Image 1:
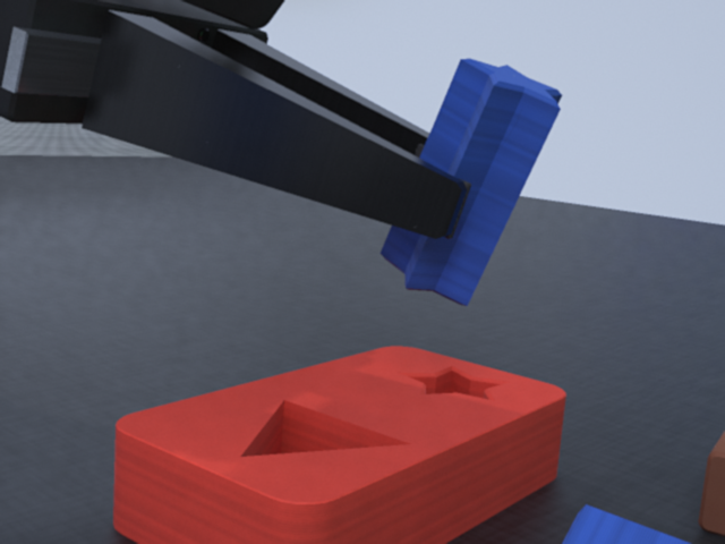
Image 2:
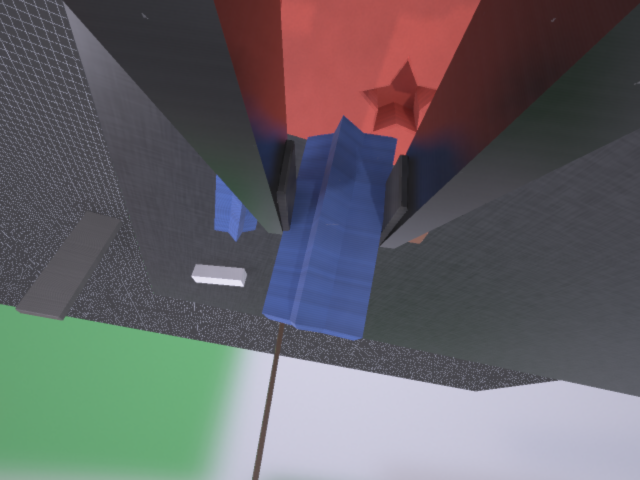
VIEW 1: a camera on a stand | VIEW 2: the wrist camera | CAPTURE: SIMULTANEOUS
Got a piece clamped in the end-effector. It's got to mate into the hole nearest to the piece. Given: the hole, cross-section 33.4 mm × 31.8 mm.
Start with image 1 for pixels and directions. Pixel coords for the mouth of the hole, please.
(454, 382)
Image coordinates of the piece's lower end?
(428, 278)
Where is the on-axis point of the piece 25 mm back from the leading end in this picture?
(461, 205)
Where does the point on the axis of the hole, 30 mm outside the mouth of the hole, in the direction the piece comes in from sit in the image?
(463, 291)
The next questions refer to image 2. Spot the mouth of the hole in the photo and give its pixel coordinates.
(400, 104)
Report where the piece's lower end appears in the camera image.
(353, 143)
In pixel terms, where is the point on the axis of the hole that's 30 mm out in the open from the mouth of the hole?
(405, 148)
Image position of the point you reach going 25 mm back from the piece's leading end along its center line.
(339, 209)
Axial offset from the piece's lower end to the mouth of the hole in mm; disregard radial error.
36.3 mm
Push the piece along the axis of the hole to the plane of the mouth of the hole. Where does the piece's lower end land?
(356, 90)
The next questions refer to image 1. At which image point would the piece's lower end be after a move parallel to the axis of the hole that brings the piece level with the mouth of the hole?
(418, 395)
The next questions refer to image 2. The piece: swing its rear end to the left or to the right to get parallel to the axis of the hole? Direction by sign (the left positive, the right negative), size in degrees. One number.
-11
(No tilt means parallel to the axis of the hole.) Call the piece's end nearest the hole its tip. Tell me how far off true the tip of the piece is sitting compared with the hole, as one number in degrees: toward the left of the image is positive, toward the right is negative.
-11°
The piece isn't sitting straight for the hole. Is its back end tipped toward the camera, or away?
Away
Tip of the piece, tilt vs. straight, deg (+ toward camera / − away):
19°
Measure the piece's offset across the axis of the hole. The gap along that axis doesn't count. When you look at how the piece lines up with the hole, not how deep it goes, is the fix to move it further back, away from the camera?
Yes
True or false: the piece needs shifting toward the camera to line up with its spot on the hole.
False
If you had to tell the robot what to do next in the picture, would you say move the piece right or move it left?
I'd say move it right.
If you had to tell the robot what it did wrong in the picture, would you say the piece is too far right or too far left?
I'd say it's too far left.
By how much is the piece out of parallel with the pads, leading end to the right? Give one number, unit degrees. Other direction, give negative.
6
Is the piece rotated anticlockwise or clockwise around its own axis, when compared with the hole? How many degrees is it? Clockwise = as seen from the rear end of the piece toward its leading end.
11 degrees anticlockwise
